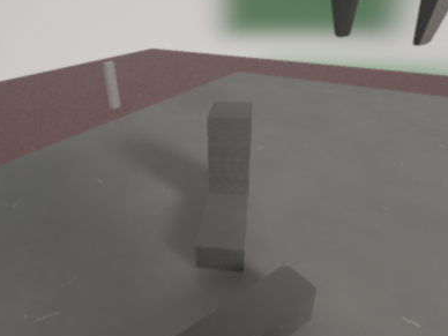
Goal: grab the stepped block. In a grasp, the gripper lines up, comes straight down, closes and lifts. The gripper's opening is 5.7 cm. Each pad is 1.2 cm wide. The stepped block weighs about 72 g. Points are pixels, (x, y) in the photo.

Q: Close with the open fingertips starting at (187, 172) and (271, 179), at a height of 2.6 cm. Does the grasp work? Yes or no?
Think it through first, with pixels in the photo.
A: Way in: clear.
The fingers overlap it by 4.4 cm from their tips.
Width at the pads: 2.7 cm
Once gripped, the pads press on it head-on.
Weight: about 72 g
Center of mass: (229, 175), 0.1 cm horizontally from the middle of where it's gripped
The pads can hold that.
Answer: Yes
